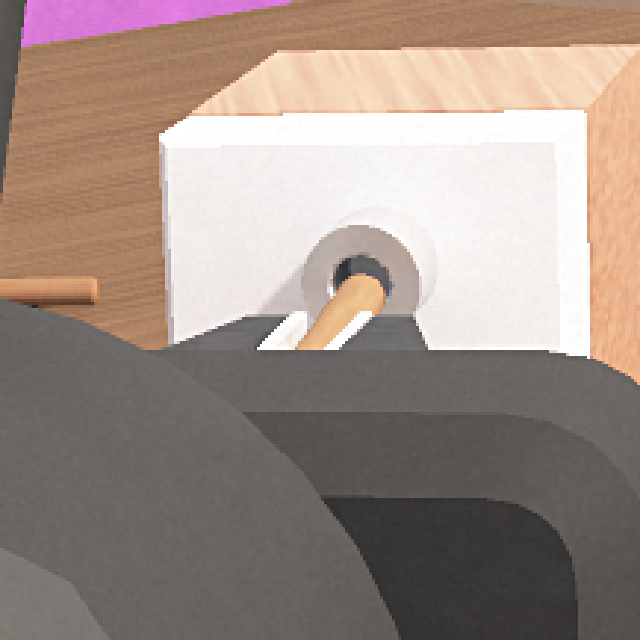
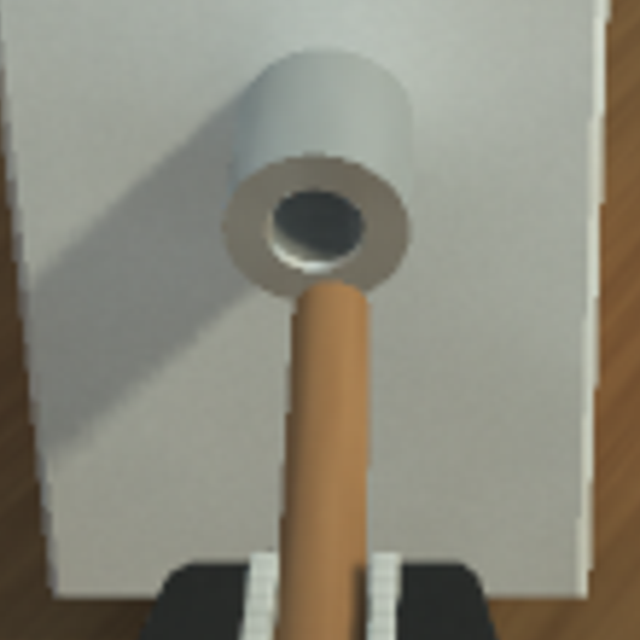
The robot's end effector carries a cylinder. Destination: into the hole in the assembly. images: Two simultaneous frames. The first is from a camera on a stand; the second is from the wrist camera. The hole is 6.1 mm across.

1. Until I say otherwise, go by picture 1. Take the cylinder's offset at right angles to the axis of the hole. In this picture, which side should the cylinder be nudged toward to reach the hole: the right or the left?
It should be nudged toward the left.

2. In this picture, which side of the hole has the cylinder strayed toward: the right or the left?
It has strayed toward the right.

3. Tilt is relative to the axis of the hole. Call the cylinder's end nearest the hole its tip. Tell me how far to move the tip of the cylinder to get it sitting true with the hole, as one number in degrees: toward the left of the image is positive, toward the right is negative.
-1.9°

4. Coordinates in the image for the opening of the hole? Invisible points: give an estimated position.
(360, 284)

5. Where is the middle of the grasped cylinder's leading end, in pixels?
(362, 296)

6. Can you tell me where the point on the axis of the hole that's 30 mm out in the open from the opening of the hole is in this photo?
(305, 342)

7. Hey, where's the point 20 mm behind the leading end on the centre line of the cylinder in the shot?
(332, 339)

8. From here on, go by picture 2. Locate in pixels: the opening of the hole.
(316, 230)

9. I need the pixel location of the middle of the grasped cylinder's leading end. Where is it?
(331, 303)

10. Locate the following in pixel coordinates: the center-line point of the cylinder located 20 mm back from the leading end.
(321, 573)

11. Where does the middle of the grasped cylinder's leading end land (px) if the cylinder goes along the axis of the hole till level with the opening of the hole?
(337, 229)

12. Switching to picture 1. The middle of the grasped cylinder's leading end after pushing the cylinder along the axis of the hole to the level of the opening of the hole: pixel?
(374, 284)
